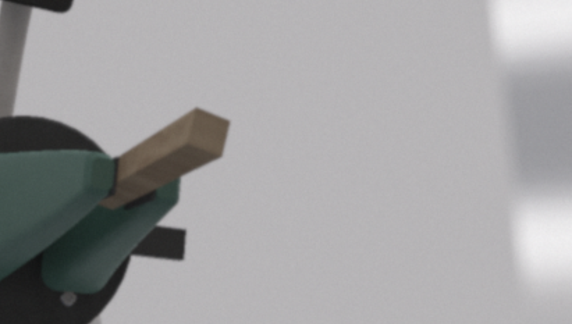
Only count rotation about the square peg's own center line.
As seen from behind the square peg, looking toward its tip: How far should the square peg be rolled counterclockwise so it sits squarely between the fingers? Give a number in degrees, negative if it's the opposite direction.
-11
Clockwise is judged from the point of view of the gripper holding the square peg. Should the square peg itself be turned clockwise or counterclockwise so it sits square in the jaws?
clockwise
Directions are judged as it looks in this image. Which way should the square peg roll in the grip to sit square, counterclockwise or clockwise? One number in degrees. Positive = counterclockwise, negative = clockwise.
11
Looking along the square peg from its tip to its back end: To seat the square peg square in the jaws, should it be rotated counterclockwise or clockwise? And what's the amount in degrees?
counterclockwise, 11°
